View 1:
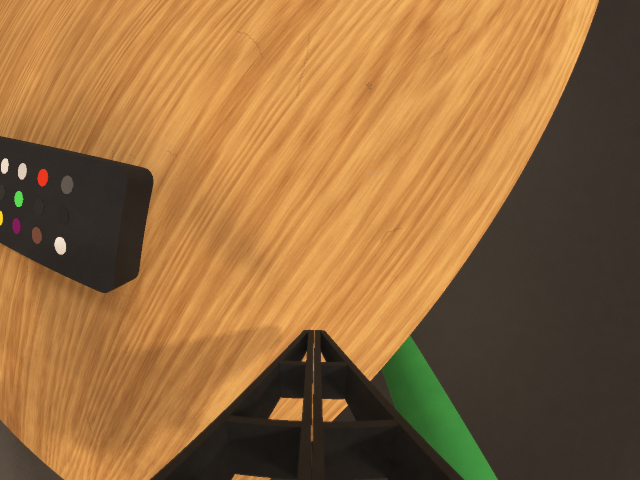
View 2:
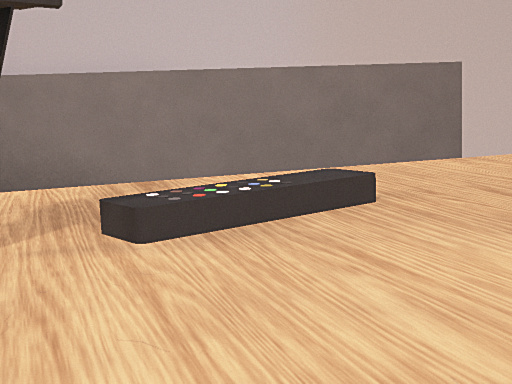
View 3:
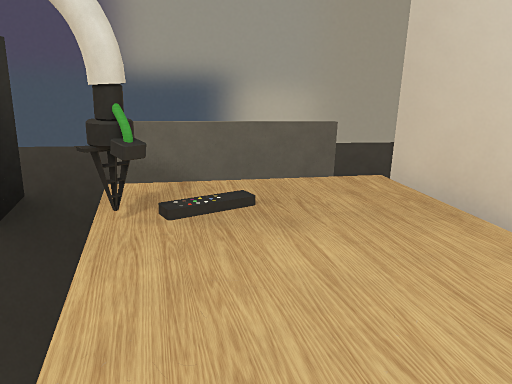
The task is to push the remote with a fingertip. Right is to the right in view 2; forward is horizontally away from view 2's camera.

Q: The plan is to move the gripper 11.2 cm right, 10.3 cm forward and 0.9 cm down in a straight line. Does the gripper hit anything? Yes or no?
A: Yes
